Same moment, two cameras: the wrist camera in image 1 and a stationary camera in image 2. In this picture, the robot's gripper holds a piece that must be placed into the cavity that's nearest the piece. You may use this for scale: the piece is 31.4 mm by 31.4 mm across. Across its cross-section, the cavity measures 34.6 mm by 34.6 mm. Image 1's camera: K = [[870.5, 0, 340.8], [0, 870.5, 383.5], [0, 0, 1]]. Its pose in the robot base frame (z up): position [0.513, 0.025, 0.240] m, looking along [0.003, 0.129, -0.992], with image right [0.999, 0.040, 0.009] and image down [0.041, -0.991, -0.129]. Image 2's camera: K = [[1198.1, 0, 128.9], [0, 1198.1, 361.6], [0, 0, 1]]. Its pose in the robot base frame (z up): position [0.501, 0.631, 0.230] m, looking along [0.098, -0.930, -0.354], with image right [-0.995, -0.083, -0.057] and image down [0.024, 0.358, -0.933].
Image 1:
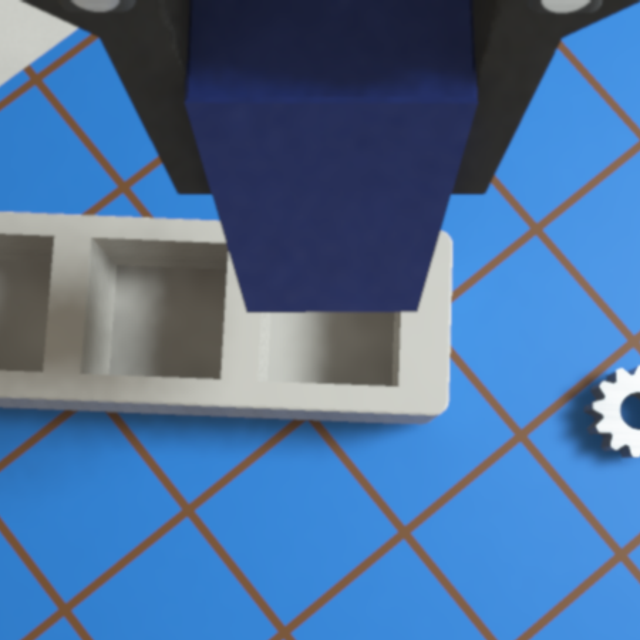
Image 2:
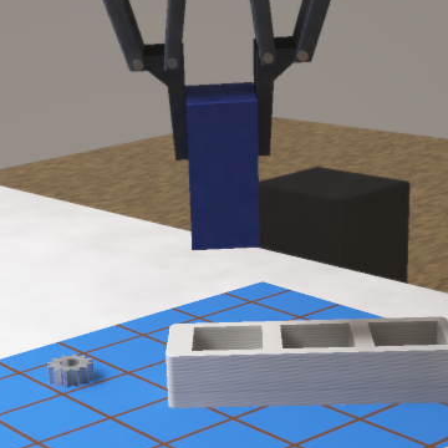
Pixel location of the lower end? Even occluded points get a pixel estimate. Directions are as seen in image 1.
(331, 234)
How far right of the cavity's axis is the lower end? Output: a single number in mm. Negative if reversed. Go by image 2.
-0.1
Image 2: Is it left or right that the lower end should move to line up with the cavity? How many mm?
0.1 mm right
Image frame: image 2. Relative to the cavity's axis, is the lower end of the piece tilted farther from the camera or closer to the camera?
farther
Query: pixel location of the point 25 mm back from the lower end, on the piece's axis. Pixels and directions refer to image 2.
(222, 186)
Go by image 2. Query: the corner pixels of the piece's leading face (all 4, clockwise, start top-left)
(192, 226), (254, 223), (258, 247), (192, 250)
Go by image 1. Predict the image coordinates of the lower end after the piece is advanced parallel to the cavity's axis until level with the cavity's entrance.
(332, 297)
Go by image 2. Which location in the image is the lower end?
(224, 236)
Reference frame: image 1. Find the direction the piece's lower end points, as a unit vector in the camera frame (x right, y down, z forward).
[-0.01, 0.25, 0.97]
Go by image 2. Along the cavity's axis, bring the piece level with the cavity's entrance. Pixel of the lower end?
(227, 340)
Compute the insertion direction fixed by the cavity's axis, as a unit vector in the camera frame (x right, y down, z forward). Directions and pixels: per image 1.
[-0.01, 0.13, 0.99]
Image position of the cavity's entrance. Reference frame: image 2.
(227, 337)
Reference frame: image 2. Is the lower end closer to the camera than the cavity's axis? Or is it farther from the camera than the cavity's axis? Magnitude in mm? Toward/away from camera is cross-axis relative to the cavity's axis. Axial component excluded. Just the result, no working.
4.3 mm closer
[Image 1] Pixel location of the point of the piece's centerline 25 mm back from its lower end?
(331, 169)
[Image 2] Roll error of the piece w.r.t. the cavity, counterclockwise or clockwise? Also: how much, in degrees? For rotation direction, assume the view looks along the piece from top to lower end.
3 degrees counterclockwise
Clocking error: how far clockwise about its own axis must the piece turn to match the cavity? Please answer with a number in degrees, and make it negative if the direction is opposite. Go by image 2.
+3
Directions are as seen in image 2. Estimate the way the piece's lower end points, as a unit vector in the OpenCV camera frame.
[0.06, 0.88, 0.46]
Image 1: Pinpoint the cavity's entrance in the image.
(331, 315)
